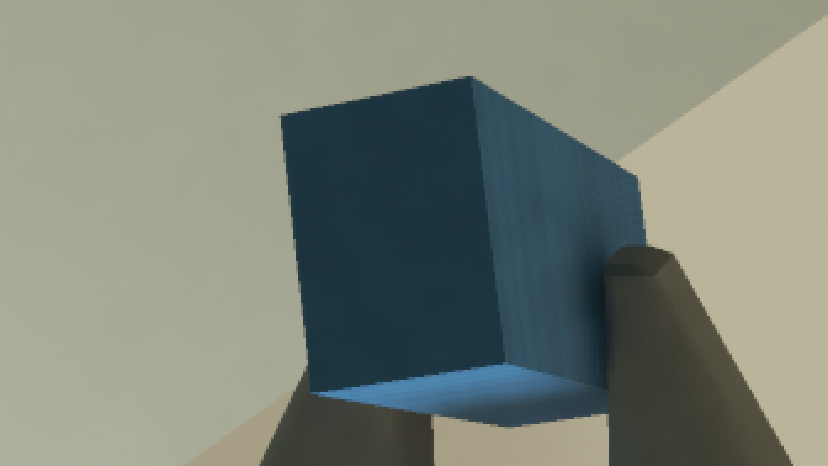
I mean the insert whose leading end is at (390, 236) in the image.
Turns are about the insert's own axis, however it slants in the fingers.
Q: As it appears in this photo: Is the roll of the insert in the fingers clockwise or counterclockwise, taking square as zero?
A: counterclockwise
